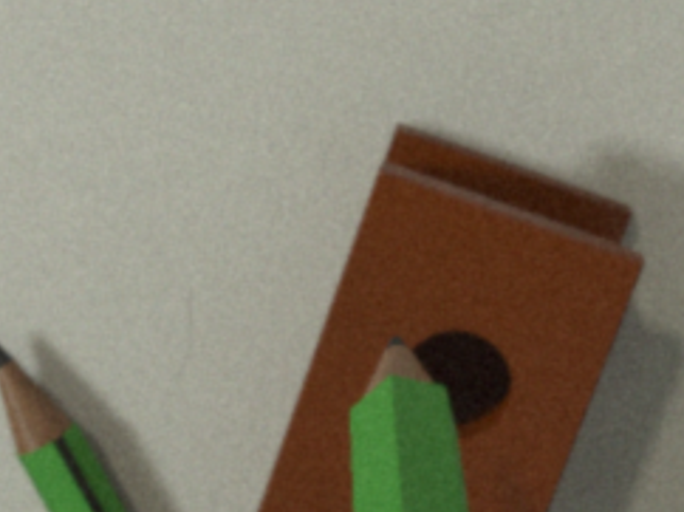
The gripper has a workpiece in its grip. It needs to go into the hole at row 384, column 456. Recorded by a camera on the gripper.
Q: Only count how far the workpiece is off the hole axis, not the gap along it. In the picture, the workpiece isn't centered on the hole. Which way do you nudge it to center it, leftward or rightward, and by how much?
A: Rightward, 6.6 mm
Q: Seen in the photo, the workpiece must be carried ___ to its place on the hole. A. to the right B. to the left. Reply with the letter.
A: A
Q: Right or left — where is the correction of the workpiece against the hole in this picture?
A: Right
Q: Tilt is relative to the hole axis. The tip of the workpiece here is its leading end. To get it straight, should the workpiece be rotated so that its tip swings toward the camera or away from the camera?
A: Away from the camera
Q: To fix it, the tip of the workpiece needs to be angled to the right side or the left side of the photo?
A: It needs to be angled to the right side.
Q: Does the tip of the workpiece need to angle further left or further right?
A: Further right
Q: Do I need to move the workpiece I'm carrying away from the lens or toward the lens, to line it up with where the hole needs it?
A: I need to move it away from the lens.
